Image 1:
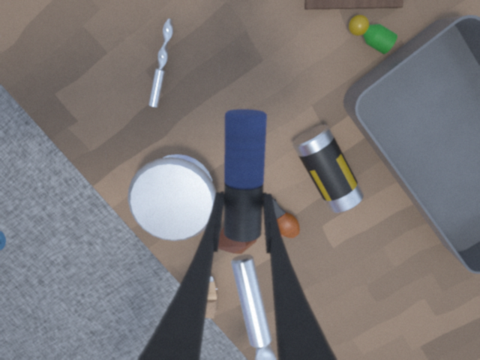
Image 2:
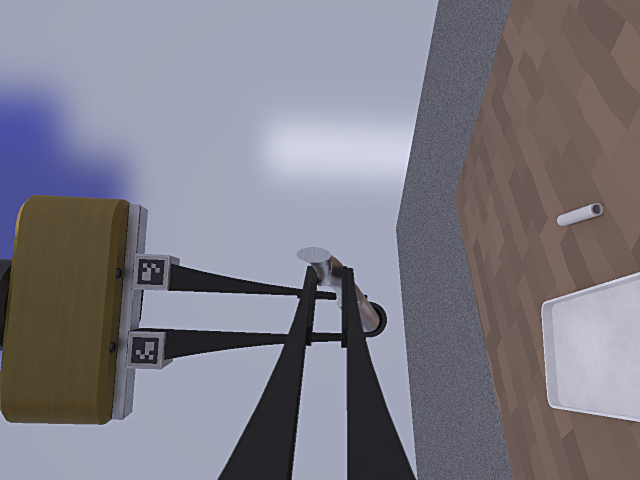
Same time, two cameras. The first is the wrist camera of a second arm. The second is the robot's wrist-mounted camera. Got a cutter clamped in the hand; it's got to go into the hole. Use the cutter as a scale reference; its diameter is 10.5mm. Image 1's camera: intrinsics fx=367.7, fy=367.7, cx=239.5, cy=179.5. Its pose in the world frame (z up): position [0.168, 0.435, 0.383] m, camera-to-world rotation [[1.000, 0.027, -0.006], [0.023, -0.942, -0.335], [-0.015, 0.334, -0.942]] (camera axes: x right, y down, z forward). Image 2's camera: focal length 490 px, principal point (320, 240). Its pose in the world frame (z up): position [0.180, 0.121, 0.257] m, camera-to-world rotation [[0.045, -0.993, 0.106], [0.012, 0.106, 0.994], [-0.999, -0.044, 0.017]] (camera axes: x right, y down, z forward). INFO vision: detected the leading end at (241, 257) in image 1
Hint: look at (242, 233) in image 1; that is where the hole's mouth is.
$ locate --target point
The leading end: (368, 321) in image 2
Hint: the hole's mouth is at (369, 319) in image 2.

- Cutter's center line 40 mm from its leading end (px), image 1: (260, 340)
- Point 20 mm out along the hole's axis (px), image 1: (241, 271)
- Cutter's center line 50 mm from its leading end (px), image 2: (344, 292)
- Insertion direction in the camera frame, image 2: [0.02, 0.11, 0.99]
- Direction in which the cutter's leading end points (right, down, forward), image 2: [0.26, 0.36, 0.90]
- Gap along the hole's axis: 11.3 mm
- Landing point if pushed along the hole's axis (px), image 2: (366, 319)
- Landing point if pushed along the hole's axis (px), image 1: (242, 235)
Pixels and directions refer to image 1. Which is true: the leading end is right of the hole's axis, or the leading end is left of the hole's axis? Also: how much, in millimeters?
Left, 0.1 mm
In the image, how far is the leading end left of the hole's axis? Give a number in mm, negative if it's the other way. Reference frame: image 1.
0.1
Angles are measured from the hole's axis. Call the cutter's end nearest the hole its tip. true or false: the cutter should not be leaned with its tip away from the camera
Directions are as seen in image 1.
true
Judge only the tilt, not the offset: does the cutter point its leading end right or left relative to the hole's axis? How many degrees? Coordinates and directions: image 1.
Left, 14°
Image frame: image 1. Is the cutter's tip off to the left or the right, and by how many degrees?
The left, 14°
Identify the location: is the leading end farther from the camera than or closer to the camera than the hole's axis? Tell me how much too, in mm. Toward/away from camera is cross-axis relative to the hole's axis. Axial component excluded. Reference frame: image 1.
Closer, 1.5 mm
